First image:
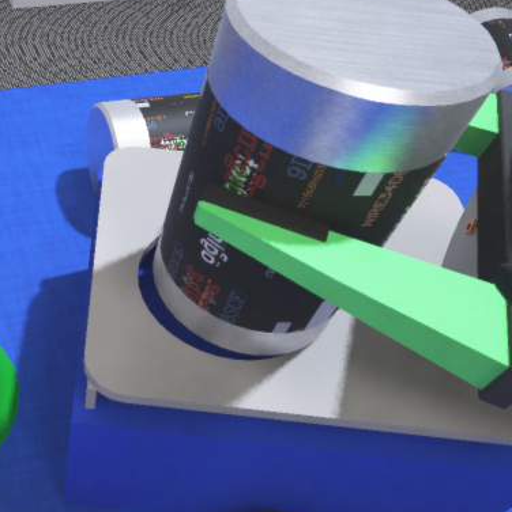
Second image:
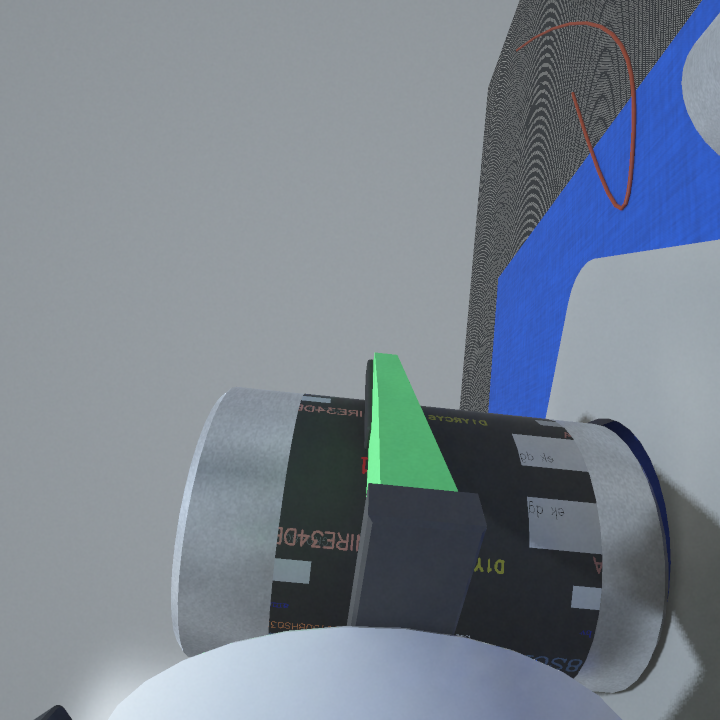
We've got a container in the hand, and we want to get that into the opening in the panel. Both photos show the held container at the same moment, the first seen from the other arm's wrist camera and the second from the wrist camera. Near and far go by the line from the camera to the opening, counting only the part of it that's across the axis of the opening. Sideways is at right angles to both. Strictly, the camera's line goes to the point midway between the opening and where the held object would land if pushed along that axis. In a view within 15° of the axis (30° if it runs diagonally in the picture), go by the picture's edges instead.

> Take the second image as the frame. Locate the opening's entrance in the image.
[593, 540]
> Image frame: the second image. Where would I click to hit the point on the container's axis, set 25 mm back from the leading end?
[497, 538]
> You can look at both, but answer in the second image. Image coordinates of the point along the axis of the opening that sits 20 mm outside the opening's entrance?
[518, 530]
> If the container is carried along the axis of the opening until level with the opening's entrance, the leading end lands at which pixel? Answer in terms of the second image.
[599, 548]
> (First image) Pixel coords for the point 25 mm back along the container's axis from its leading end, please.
[263, 233]
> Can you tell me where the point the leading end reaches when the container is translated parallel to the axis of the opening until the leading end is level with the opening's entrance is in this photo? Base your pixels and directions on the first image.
[239, 285]
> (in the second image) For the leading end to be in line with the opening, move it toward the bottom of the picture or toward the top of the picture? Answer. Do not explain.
up
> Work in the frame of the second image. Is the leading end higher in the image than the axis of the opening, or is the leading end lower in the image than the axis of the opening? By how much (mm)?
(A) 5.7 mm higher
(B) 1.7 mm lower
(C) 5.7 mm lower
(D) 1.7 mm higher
B
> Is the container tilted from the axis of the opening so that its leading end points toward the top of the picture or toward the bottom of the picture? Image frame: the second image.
up
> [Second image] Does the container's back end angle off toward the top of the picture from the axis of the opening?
no
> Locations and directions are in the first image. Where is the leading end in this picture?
[240, 282]
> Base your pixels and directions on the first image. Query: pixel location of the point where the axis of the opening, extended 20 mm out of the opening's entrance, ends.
[242, 244]
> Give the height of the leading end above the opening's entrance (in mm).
1.6
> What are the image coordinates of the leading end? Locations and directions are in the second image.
[593, 547]
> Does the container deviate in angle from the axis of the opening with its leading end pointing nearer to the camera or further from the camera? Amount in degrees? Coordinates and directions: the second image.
1 degree further
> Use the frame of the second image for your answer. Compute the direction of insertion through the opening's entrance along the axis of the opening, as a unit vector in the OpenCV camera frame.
[0.99, 0.14, 0.00]
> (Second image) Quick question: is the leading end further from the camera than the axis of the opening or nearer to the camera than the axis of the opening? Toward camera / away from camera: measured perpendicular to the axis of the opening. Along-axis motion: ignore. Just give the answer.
nearer
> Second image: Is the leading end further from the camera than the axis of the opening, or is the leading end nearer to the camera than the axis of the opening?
nearer
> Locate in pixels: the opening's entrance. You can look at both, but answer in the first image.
[228, 283]
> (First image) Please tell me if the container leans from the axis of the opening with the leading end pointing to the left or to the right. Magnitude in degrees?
3 degrees left
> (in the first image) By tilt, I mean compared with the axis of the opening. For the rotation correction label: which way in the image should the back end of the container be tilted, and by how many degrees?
Left, 3°
